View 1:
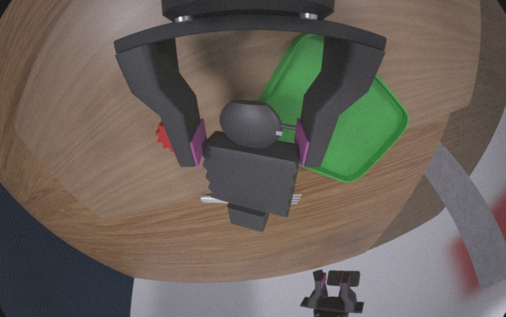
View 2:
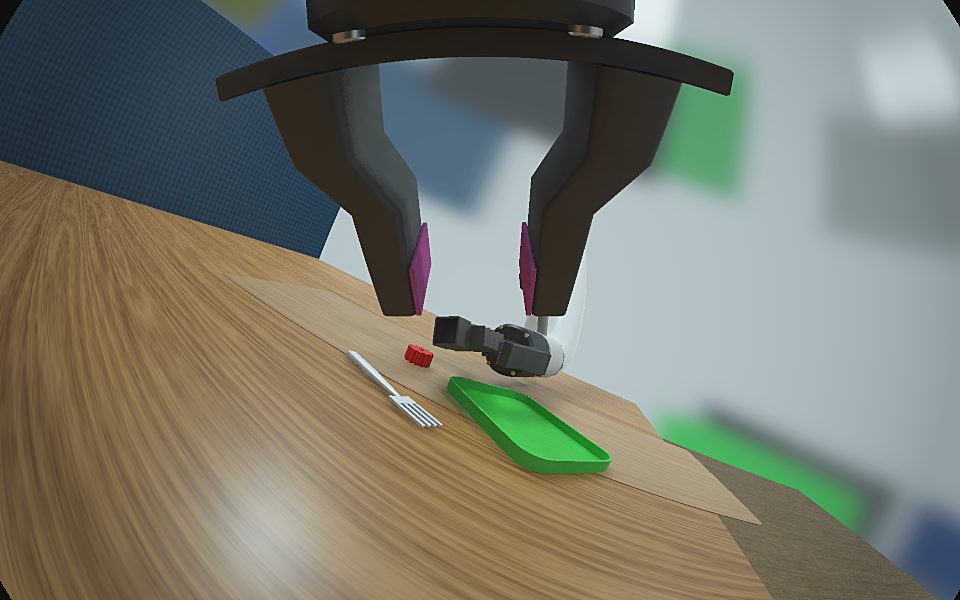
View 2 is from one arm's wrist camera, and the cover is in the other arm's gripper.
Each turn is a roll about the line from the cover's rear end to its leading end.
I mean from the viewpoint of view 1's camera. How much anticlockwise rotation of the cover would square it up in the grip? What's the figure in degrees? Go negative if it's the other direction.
18

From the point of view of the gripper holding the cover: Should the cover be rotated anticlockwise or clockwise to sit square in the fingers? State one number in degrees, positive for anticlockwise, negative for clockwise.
18

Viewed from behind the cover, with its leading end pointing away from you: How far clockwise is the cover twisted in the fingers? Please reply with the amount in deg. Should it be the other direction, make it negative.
18

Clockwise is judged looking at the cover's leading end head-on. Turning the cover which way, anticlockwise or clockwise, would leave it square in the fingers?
clockwise
